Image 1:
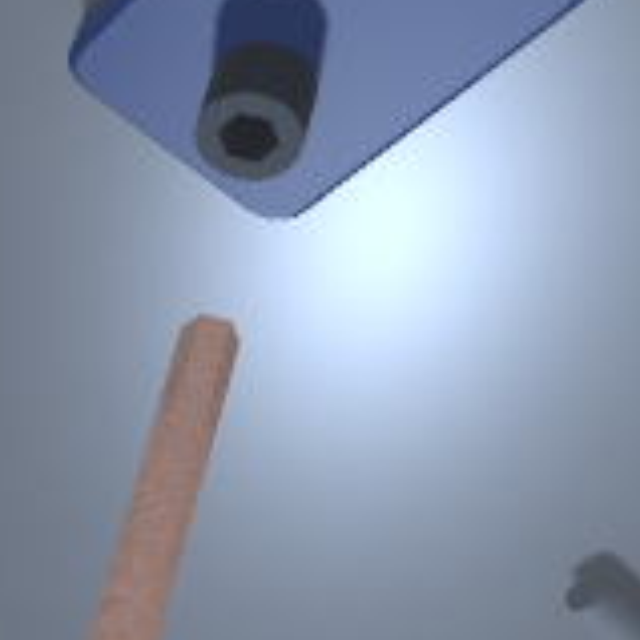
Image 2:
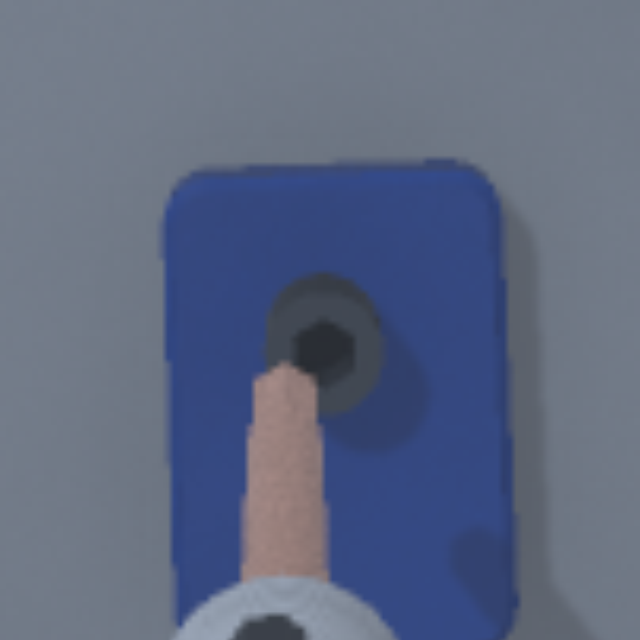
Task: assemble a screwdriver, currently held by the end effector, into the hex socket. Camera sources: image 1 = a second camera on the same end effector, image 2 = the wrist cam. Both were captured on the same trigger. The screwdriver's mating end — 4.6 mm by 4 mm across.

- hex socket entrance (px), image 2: (323, 354)
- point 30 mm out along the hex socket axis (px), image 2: (331, 477)
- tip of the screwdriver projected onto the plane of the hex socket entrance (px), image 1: (257, 171)

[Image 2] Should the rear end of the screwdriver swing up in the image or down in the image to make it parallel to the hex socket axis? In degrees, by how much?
0°

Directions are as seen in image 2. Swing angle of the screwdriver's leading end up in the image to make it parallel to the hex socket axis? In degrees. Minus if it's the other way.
0
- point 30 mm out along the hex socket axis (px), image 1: (167, 412)
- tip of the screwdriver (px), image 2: (285, 396)
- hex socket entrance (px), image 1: (248, 138)

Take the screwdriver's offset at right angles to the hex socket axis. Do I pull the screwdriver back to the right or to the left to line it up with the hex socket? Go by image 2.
right

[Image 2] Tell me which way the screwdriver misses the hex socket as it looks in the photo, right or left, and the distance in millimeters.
Left, 2.9 millimeters
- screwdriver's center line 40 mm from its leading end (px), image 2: (284, 608)

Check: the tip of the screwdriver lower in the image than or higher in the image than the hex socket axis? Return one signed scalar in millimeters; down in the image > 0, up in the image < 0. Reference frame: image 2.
-1.9

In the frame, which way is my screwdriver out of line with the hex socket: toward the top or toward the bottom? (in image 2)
top
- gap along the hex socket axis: 18.6 mm
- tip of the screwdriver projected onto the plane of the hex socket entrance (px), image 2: (285, 327)
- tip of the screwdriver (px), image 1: (211, 332)
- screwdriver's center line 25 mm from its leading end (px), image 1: (137, 591)
